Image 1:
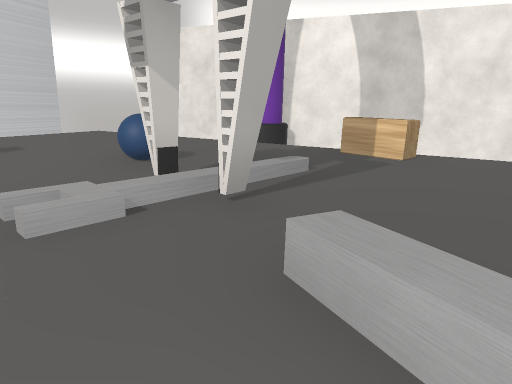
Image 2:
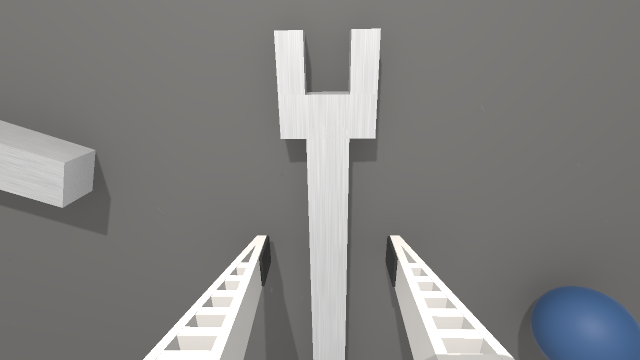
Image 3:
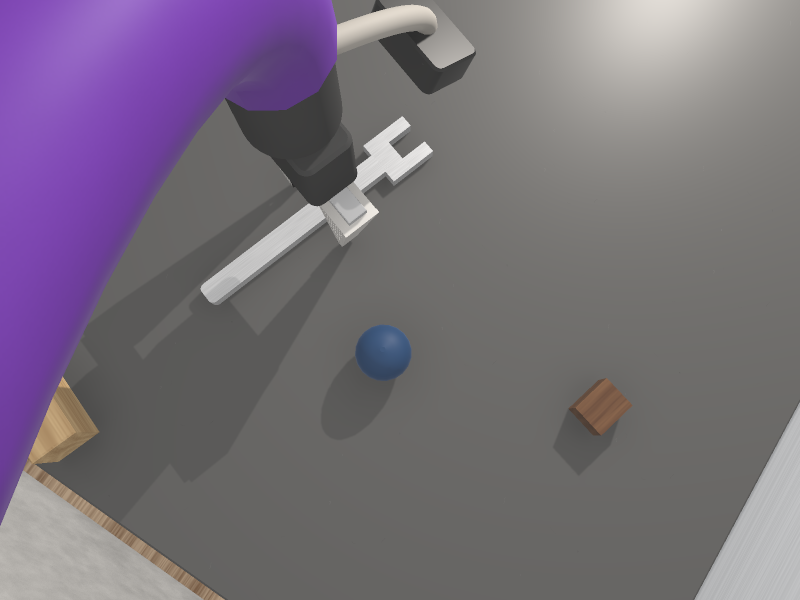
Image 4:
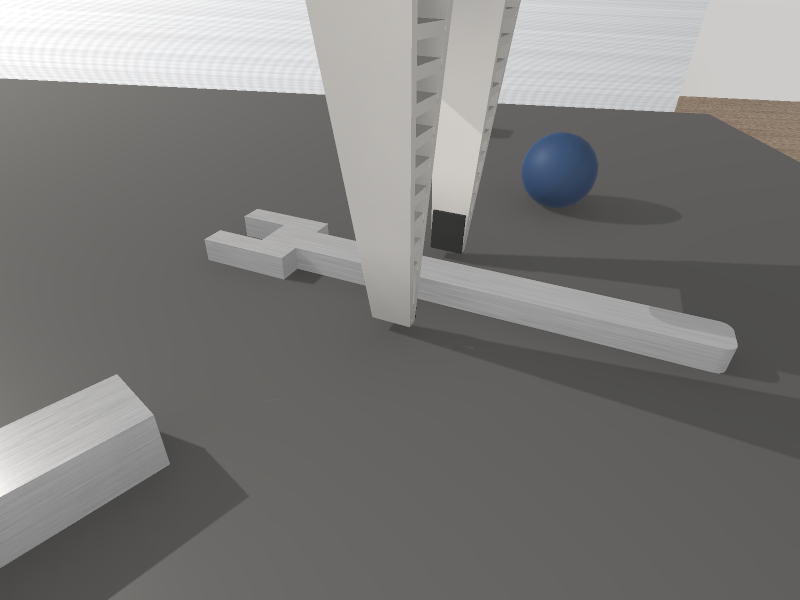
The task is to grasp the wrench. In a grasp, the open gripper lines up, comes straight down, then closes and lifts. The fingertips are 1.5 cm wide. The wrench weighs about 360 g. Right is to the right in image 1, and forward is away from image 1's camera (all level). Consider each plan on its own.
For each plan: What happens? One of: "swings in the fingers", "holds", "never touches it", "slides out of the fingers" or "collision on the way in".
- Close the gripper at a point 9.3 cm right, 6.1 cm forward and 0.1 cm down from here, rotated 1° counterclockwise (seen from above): collision on the way in
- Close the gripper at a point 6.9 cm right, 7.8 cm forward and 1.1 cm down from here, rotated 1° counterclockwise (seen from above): collision on the way in
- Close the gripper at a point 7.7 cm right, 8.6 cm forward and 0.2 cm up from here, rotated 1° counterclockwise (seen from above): swings in the fingers
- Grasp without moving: holds
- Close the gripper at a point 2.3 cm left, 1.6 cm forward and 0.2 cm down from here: collision on the way in
